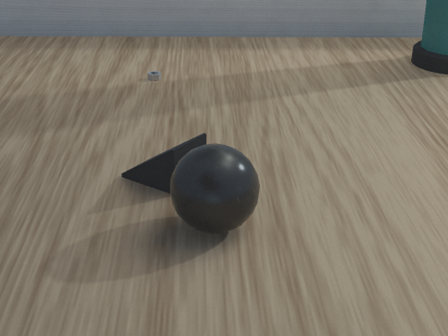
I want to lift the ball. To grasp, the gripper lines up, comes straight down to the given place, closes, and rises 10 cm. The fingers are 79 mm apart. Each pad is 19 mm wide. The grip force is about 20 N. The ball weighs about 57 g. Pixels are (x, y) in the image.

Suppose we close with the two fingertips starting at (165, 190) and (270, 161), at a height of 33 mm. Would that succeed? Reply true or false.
true
